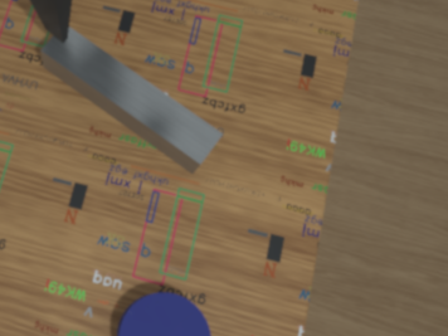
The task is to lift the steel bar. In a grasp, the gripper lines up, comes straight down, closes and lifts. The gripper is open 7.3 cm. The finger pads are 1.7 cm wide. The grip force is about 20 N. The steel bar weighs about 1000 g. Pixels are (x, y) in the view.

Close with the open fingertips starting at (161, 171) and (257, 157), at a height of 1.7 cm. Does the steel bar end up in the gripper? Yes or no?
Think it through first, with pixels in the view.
Way in: clear.
The fingers overlap it by 1.4 cm from their tips.
They meet a corner or a slope.
That's too steep for friction to hold.
Answer: No
